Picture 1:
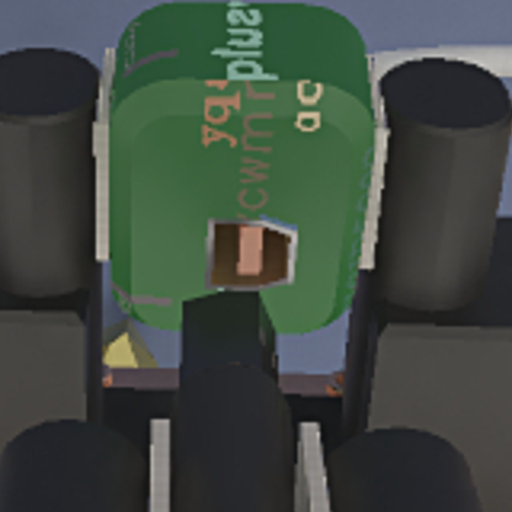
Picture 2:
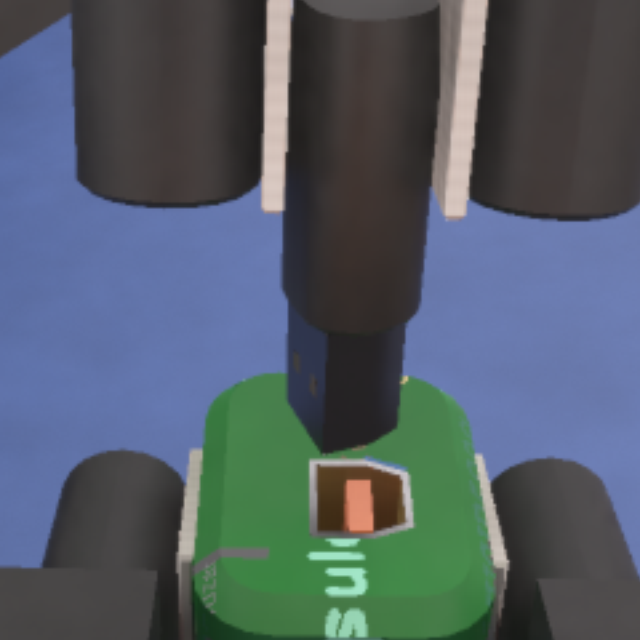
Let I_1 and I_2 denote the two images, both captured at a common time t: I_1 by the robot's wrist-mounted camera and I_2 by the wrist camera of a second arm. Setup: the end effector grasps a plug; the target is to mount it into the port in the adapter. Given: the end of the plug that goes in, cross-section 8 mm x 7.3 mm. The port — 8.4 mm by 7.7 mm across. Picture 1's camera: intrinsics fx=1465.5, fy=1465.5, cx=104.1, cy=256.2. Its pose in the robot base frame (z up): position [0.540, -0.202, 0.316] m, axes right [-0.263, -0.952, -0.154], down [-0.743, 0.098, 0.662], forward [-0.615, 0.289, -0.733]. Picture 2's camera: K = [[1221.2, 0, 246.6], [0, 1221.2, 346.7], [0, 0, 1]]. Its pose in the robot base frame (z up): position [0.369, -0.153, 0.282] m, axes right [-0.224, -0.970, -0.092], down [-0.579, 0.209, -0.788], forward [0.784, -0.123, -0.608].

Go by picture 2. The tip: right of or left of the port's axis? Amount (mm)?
2 mm left

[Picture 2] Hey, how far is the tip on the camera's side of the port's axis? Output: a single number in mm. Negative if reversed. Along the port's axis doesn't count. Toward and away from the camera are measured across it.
0

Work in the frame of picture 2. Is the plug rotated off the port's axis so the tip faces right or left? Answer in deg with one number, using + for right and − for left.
0

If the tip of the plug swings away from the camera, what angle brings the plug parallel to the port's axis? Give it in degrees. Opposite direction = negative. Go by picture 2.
+3

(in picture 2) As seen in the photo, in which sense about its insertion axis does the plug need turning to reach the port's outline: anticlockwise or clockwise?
clockwise

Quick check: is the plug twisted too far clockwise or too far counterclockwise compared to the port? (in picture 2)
counterclockwise
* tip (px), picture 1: [231, 320]
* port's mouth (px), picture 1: [250, 256]
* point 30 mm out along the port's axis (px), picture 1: [254, 487]
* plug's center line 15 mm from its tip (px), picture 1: [232, 430]
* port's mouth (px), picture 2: [360, 498]
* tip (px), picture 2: [343, 419]
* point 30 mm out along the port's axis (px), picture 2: [382, 208]
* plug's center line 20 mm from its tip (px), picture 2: [354, 208]
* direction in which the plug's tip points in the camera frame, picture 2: [0.00, 0.83, 0.56]
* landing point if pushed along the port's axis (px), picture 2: [338, 498]
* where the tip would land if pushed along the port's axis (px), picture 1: [231, 256]

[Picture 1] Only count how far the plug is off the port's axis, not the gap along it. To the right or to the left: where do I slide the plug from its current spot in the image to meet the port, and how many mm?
To the right, 2 mm
